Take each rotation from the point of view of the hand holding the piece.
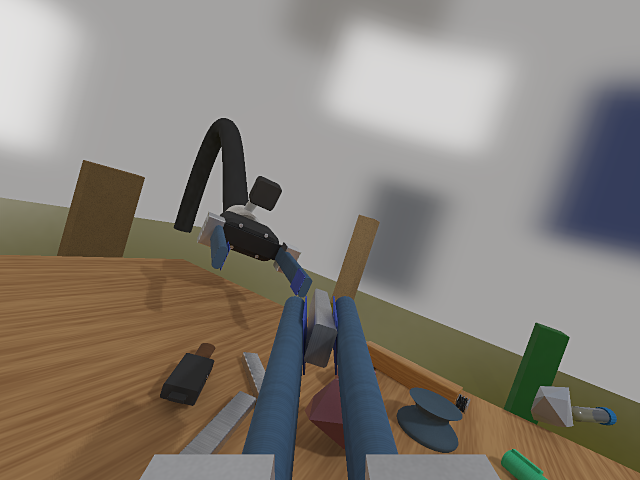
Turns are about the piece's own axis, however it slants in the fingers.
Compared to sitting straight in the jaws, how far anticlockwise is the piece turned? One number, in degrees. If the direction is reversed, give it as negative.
-18
